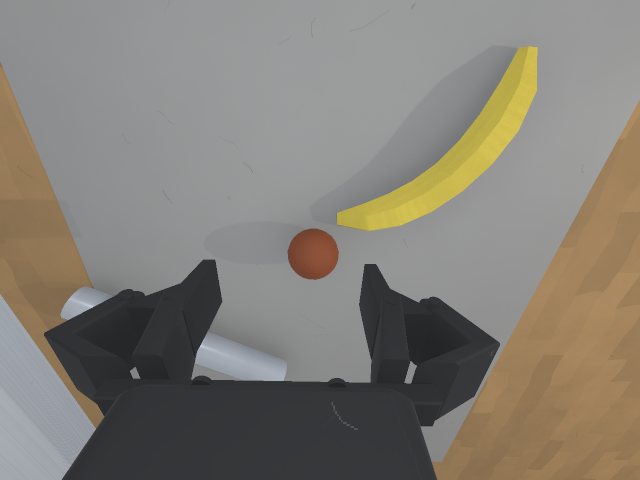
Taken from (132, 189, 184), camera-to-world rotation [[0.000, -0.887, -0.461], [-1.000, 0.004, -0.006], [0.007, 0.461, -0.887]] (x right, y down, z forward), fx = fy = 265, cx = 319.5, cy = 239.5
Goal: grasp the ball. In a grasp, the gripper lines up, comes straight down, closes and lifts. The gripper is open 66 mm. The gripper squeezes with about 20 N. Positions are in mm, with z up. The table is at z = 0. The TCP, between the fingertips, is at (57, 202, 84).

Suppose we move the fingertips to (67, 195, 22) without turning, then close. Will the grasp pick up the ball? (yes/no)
no
